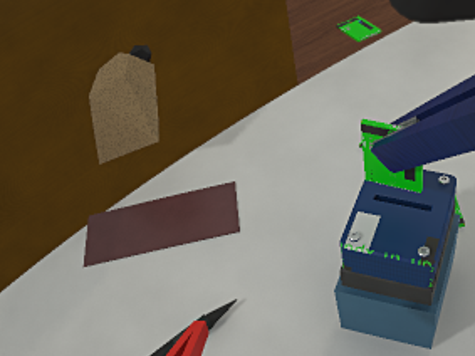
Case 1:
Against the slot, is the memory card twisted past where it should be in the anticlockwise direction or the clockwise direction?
clockwise
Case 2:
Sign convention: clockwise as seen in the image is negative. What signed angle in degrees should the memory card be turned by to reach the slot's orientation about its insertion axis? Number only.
4
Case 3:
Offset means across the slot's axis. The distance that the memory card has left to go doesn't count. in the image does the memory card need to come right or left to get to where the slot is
right
